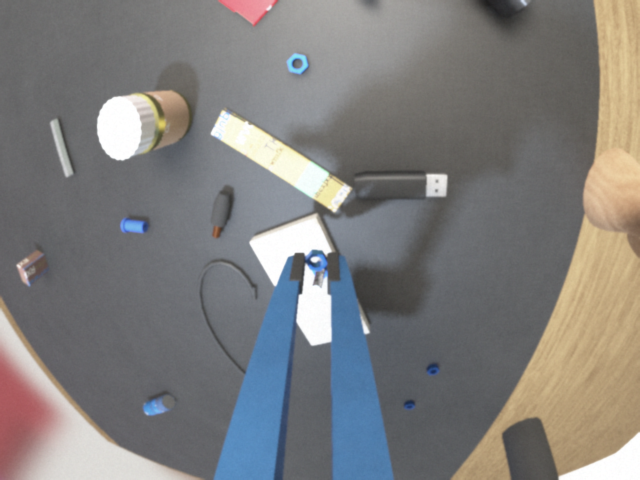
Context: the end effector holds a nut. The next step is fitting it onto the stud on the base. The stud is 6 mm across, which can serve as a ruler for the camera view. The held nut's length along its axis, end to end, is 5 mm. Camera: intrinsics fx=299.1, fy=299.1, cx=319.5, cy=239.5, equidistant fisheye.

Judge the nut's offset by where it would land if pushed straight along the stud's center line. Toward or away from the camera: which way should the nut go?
Away from the camera

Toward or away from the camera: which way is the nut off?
Toward the camera

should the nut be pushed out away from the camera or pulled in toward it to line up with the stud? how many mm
pushed out away from the camera, 23 mm
